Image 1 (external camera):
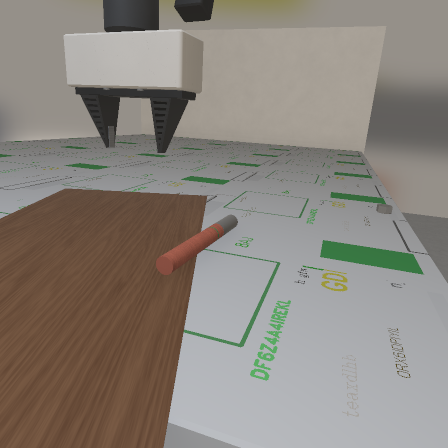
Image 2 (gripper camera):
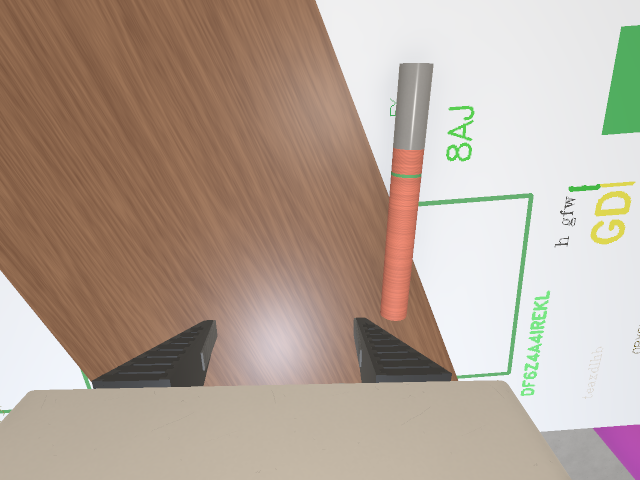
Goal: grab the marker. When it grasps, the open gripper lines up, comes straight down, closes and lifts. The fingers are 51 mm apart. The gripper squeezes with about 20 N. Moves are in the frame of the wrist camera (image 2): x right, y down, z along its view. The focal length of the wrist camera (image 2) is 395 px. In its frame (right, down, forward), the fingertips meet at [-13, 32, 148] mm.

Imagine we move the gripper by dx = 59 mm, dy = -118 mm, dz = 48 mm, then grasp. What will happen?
It's held firmly, and lifts cleanly.

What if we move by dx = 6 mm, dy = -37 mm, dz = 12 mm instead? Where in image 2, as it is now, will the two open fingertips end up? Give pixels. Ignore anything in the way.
[240, 230] and [366, 228]

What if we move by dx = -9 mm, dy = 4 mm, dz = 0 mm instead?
[192, 339] and [329, 336]

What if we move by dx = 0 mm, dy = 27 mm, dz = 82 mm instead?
[253, 342] and [341, 341]

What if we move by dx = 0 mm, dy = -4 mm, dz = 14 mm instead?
[225, 310] and [350, 308]

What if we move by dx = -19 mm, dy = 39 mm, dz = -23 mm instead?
[137, 470] and [300, 465]

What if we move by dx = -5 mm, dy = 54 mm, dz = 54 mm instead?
[234, 409] and [334, 407]
